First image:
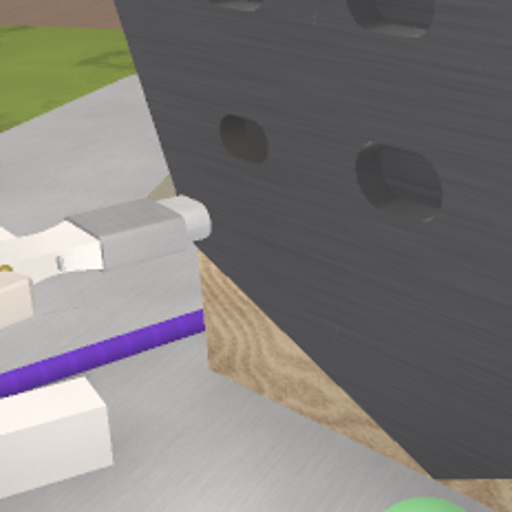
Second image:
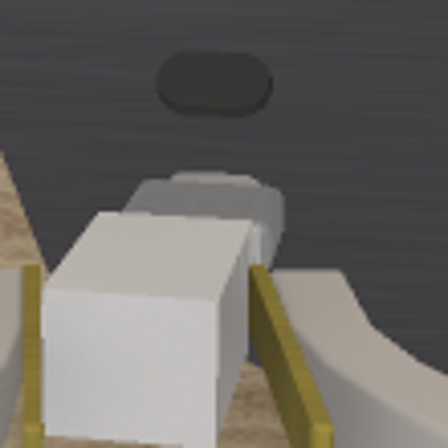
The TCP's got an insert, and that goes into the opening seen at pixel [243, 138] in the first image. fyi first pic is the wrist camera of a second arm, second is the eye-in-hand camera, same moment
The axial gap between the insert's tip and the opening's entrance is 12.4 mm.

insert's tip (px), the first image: (195, 215)
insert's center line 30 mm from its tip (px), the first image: (33, 256)
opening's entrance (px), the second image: (214, 84)
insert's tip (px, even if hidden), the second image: (215, 198)
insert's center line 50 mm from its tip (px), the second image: (150, 325)
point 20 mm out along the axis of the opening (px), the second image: (219, 118)
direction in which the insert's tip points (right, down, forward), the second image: [0.21, -0.16, 0.96]
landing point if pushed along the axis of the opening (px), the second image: (212, 173)
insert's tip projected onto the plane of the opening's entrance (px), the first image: (249, 198)

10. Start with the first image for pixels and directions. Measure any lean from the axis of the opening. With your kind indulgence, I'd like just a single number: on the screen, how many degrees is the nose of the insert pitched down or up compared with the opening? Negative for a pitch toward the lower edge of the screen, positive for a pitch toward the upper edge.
-4°

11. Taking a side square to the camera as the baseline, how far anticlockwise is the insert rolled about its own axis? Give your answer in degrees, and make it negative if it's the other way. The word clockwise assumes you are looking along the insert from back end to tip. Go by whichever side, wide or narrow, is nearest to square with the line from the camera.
-19

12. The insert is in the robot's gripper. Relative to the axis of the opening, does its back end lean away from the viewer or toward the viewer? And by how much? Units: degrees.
away, 8°

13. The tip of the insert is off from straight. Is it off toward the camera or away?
toward

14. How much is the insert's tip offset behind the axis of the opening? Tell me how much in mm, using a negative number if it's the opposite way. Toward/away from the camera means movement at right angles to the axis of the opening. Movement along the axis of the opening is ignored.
3.8

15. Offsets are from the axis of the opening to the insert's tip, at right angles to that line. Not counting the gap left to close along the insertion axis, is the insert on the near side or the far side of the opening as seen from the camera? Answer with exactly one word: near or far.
far
